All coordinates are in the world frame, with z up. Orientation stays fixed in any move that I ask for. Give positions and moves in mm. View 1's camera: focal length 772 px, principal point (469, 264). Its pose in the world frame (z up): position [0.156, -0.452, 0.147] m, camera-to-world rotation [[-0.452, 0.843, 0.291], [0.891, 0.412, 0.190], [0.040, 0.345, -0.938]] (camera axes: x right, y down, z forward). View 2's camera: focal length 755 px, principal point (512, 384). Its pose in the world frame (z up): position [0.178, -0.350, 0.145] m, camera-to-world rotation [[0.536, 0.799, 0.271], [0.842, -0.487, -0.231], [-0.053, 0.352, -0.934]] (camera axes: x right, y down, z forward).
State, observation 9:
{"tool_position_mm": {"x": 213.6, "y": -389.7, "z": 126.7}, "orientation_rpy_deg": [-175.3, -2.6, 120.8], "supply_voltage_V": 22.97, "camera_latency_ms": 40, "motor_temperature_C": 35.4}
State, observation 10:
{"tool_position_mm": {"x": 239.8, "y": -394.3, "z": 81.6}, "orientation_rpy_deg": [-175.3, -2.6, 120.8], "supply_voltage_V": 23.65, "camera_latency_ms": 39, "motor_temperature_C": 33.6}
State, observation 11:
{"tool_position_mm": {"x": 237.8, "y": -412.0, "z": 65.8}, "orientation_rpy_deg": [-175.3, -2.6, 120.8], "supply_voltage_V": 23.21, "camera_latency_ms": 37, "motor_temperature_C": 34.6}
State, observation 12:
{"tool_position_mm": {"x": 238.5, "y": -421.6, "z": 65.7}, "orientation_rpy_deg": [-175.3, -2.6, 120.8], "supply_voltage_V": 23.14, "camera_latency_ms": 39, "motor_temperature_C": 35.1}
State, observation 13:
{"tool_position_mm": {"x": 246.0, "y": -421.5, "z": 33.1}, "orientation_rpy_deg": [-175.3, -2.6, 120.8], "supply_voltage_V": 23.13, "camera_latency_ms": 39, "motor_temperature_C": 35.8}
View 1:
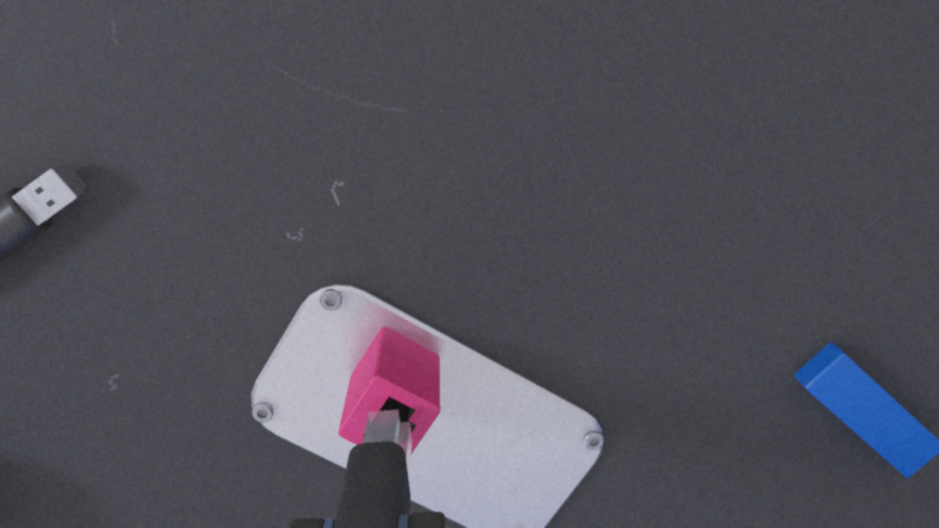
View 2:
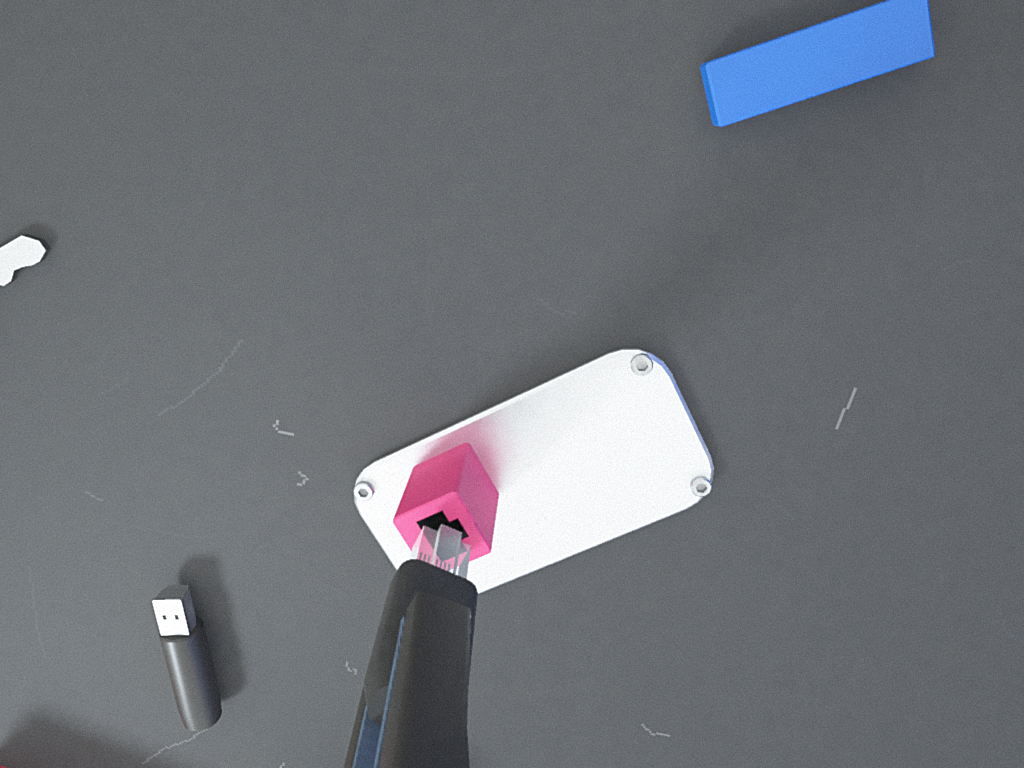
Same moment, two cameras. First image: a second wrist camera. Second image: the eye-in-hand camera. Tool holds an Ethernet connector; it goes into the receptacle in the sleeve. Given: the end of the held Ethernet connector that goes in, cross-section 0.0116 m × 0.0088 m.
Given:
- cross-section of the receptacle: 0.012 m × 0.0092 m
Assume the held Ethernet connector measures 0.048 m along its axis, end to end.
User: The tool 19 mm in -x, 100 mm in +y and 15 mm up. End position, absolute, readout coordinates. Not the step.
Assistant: {"x": 227.0, "y": -321.5, "z": 48.1}
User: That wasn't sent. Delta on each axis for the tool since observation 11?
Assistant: {"x": 8.2, "y": -9.5, "z": -32.7}
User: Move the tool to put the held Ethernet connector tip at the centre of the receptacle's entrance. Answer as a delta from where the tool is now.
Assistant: {"x": -0.8, "y": 0.1, "z": -2.7}
